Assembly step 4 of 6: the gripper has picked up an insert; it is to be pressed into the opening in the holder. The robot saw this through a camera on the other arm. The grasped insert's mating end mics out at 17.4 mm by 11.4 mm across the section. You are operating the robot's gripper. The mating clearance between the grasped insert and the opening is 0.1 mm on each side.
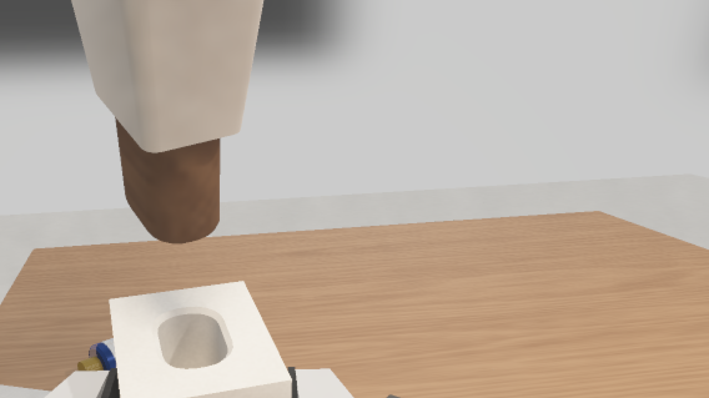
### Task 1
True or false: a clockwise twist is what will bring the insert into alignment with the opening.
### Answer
True
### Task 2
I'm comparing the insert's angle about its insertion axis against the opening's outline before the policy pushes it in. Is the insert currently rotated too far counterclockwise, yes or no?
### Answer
Yes.
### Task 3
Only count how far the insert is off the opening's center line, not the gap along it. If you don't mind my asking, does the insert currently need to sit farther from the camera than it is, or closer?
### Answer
farther
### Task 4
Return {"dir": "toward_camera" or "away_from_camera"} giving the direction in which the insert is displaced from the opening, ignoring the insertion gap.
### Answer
{"dir": "toward_camera"}
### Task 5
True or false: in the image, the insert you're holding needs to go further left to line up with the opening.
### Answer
False
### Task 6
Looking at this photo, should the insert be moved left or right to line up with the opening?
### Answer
It should be moved right.
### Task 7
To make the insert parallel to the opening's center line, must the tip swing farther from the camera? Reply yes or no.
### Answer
No
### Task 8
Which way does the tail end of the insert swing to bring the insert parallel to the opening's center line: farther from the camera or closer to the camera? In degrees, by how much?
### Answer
Farther, 12°
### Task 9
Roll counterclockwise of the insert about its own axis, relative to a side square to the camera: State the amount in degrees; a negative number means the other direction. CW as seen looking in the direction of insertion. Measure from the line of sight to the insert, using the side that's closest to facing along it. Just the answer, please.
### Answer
23
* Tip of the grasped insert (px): (172, 210)
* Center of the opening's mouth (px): (191, 335)
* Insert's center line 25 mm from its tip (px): (161, 37)
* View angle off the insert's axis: 55°
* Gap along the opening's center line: 24.5 mm
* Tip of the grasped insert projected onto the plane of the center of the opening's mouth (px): (184, 340)
